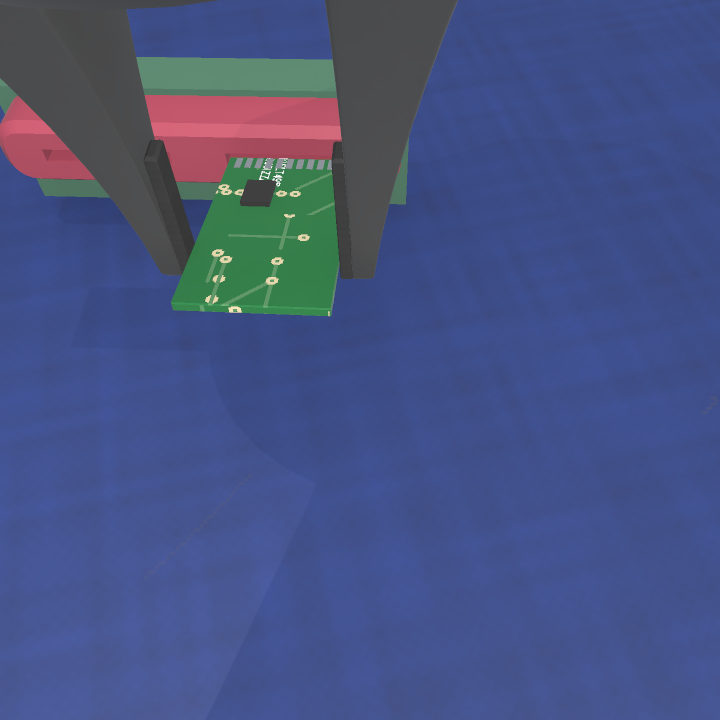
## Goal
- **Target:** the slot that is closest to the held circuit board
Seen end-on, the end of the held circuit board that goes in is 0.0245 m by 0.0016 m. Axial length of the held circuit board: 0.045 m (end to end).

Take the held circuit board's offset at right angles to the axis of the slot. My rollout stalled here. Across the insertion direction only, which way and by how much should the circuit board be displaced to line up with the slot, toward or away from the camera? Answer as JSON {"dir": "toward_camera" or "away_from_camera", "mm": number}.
{"dir": "away_from_camera", "mm": 1.9}
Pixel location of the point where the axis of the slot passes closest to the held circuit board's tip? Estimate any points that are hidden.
(289, 168)
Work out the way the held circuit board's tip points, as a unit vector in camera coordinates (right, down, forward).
[0.08, -0.70, 0.71]
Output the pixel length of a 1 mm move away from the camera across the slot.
3.9
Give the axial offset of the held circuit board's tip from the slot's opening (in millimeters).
2.4 mm
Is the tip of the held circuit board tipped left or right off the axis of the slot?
right
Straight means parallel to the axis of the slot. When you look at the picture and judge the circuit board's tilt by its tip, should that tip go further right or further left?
The tip should go further left.
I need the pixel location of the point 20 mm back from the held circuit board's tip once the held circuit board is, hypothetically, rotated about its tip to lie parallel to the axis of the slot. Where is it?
(281, 236)
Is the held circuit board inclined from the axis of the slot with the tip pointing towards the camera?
no
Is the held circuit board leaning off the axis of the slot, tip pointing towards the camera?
no
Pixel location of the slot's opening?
(290, 160)
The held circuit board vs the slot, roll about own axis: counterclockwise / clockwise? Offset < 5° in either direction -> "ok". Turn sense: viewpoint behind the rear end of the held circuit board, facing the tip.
ok
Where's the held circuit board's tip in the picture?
(293, 161)
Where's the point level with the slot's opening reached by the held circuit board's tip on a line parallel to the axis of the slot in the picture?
(294, 153)
